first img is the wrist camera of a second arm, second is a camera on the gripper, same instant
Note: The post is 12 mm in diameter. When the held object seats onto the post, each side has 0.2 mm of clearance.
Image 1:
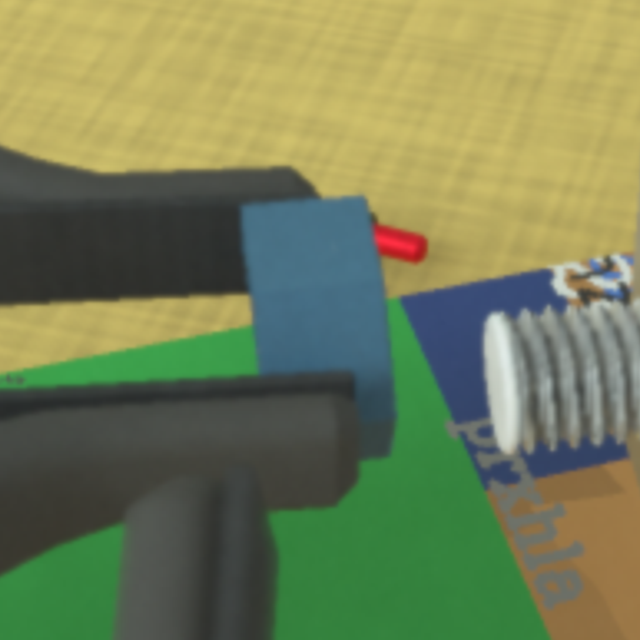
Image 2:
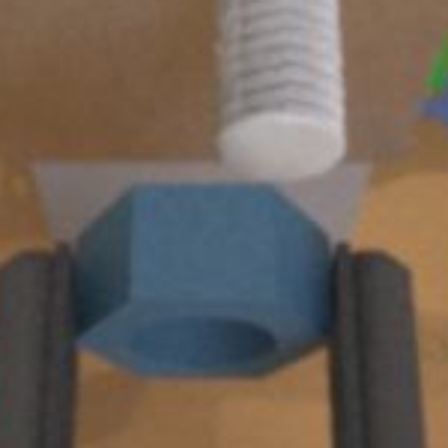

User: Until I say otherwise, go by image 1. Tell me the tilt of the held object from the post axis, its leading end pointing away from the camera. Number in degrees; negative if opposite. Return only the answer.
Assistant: 0
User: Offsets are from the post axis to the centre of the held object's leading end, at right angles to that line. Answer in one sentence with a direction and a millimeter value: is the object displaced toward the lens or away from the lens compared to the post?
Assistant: It is displaced 4.6 mm away from the lens.
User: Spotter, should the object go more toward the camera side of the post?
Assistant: Yes
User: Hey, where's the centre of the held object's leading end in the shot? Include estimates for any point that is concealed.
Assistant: [379, 328]
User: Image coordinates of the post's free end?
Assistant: [495, 384]
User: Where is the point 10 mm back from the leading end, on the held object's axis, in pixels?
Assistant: [259, 340]
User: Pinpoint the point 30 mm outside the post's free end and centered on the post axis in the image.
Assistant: [124, 424]
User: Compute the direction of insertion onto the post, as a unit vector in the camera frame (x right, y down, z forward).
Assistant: [0.98, -0.12, 0.15]
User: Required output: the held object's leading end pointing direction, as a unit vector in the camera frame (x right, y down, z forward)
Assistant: [0.98, -0.12, 0.15]
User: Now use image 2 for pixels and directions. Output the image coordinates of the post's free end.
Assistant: [281, 152]
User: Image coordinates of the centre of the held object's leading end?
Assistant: [203, 233]
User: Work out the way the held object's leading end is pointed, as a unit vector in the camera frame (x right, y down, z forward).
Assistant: [0.00, -0.93, 0.37]
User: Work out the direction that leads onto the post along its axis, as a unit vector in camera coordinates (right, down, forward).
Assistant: [0.00, -0.93, 0.37]
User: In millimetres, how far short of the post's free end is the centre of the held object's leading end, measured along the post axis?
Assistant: 8.6 mm
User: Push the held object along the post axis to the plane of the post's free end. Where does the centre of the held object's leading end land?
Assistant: [203, 146]
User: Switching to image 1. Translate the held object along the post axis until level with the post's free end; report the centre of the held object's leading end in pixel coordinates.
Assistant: [481, 318]
